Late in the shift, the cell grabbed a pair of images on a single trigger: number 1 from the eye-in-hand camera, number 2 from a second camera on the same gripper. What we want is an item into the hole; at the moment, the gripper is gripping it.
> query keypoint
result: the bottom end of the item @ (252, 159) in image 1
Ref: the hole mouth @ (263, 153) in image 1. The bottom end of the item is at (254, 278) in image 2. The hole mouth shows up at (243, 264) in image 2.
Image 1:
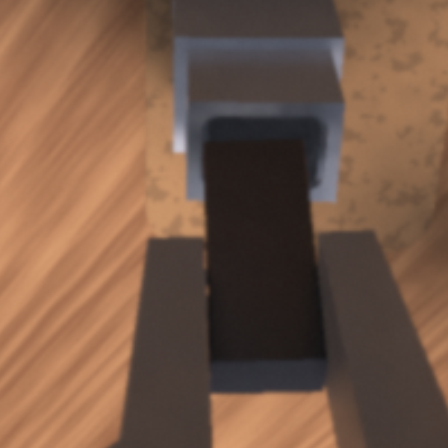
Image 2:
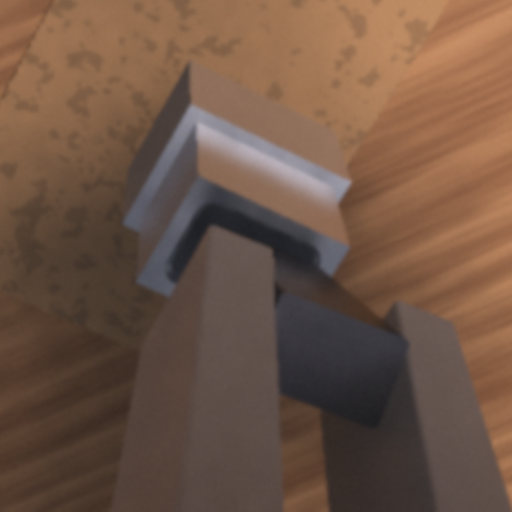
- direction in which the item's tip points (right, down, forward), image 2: [-0.21, 0.02, 0.98]
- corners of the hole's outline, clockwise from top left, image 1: (207, 119), (323, 120), (317, 185), (206, 184)

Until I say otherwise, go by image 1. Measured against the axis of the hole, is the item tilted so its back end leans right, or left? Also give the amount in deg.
2° left
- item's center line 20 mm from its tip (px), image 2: (292, 319)

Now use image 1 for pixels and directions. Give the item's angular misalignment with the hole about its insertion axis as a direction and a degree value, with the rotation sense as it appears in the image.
anticlockwise 3 deg

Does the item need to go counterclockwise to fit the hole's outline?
No
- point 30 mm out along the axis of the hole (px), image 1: (279, 280)
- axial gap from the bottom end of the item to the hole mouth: 1.9 mm
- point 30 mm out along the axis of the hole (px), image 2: (258, 413)
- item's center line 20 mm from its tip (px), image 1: (260, 275)
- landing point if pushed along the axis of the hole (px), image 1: (252, 152)
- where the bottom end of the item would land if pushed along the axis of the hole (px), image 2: (253, 270)

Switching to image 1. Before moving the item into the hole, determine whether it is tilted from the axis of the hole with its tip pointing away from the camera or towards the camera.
towards

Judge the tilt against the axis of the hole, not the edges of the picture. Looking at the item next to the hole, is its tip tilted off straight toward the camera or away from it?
Its tip is tilted off toward the camera.

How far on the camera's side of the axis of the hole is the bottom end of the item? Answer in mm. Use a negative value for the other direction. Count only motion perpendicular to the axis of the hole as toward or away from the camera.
0.4
